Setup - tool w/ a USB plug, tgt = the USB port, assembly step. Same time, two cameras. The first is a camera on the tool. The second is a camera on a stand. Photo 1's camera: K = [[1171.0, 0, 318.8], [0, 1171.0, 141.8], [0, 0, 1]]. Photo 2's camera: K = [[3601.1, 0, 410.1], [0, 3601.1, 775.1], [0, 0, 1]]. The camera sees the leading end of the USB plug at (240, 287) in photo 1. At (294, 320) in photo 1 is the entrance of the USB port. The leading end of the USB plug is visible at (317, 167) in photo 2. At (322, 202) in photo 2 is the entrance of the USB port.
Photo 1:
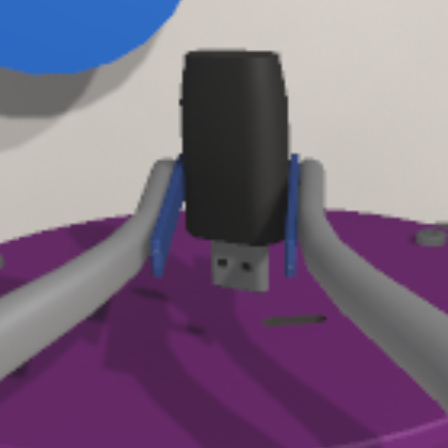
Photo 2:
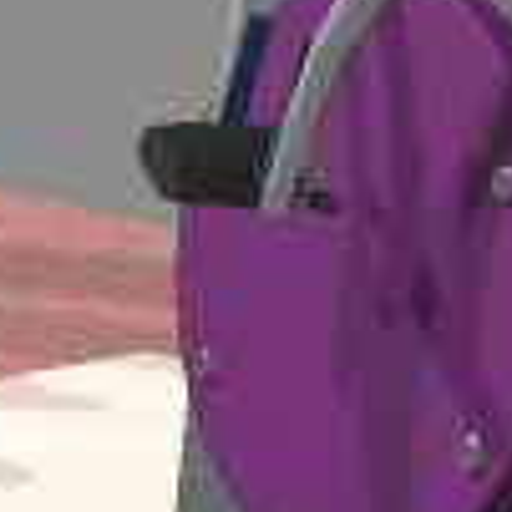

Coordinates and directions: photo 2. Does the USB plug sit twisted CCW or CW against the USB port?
It sits twisted 37° CW.
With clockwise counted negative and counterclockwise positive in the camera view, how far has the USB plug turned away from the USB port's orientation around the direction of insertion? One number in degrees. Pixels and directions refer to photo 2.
-37°
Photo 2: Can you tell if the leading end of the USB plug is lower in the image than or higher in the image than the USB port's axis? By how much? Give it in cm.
0.55 cm higher
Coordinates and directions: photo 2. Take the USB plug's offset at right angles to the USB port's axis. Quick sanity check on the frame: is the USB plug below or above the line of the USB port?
Above
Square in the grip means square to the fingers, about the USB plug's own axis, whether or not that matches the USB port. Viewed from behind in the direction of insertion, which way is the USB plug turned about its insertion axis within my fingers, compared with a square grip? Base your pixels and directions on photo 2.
Clockwise
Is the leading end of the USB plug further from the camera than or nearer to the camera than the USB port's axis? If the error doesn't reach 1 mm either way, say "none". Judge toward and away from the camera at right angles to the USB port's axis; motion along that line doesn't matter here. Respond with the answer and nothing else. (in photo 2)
Nearer
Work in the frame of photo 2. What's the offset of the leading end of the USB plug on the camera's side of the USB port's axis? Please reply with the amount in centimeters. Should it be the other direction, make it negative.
0.82
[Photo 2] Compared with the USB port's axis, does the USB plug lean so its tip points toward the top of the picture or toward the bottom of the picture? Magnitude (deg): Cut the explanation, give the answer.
1° up
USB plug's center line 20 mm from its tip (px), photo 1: (234, 135)
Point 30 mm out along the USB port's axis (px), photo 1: (289, 105)
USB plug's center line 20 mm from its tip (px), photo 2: (213, 164)
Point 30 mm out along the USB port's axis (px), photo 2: (168, 195)
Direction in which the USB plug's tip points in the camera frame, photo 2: [0.78, -0.08, 0.62]
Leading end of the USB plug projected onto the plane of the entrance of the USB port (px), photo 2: (355, 169)
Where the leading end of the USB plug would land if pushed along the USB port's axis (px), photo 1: (242, 342)
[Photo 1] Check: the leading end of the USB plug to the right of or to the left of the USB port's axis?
Left
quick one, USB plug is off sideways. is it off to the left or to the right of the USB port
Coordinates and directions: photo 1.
to the left
